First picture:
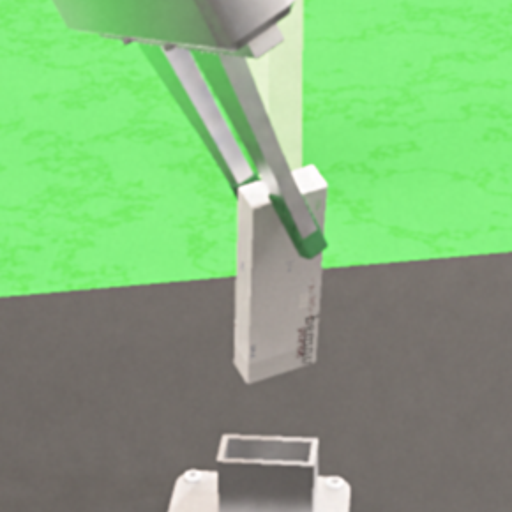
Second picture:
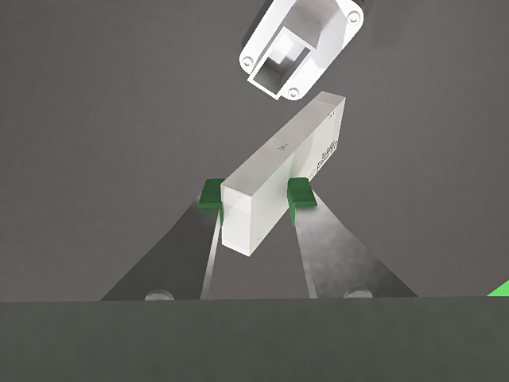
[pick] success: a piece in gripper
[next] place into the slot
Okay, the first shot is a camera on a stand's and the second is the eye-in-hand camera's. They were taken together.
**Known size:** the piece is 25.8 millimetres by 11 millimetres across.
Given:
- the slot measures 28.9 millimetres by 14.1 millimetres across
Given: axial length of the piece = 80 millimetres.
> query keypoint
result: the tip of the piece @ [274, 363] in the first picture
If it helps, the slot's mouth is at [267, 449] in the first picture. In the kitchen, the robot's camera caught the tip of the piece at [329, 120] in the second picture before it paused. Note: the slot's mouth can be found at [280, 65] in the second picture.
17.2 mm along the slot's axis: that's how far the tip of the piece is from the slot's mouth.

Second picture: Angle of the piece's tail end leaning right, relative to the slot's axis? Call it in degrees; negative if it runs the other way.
-18.2

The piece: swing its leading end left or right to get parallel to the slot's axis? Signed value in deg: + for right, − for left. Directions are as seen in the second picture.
-18.2
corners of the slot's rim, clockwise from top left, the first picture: [227, 437], [312, 441], [309, 462], [222, 458]

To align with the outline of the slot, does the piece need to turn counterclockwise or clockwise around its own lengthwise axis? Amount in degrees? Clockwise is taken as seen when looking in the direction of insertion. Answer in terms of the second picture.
clockwise, 31.0°
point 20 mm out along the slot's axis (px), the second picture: [272, 87]

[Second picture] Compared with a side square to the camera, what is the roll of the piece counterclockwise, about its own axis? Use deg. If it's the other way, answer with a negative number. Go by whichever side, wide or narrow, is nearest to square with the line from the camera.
+29.8
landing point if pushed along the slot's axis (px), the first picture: [274, 406]

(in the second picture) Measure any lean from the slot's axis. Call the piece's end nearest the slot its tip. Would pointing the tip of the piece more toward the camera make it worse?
No

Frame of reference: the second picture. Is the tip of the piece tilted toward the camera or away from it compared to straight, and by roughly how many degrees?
Away from the camera, 3.8°
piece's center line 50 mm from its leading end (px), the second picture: [278, 175]

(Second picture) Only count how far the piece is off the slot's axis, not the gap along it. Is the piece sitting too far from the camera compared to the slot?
Yes

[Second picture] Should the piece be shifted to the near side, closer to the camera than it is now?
Yes
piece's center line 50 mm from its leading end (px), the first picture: [279, 257]
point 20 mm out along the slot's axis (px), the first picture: [267, 398]
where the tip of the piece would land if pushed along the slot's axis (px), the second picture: [332, 100]
